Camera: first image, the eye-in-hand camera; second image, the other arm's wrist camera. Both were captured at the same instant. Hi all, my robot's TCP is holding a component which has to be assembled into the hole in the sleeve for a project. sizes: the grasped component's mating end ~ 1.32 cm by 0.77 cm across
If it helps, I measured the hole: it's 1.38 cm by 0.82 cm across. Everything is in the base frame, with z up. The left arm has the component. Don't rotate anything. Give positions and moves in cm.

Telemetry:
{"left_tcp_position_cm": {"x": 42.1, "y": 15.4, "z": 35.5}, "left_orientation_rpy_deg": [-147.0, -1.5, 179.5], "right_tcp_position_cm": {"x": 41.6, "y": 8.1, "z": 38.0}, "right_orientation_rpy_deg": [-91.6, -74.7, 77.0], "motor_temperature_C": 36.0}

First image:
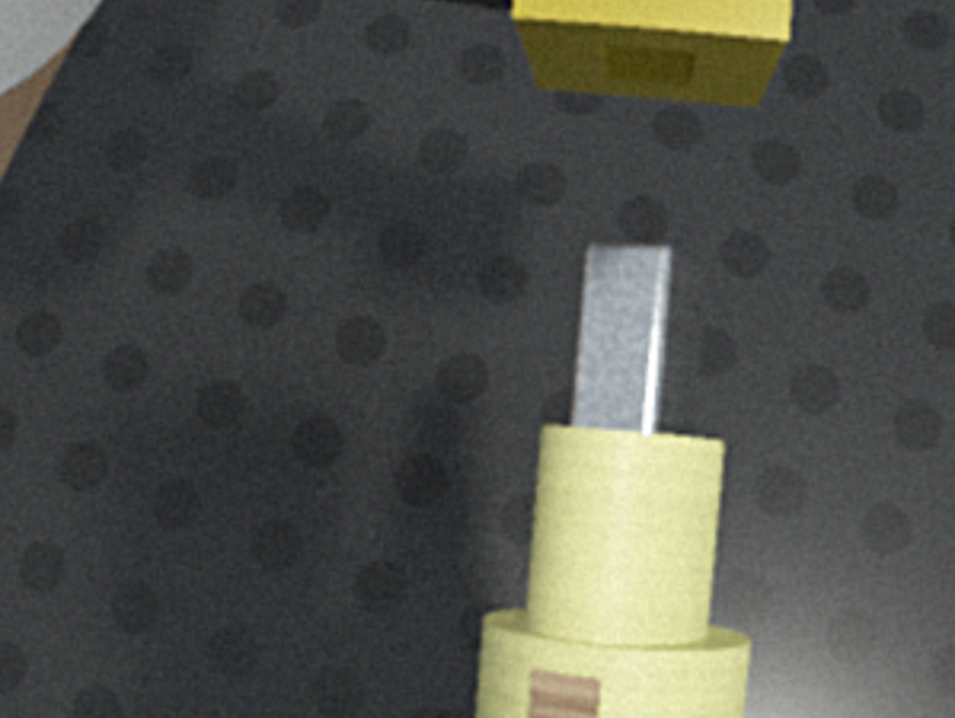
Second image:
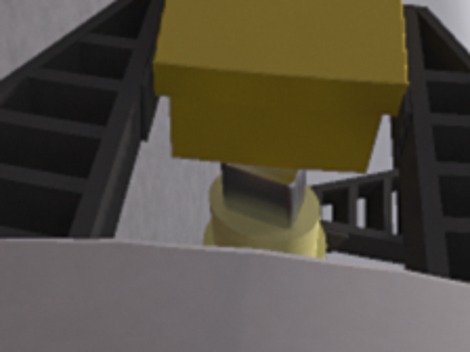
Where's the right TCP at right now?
{"x": 41.6, "y": 8.1, "z": 38.0}
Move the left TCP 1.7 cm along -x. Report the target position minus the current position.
{"x": -1.7, "y": 0.0, "z": 0.0}
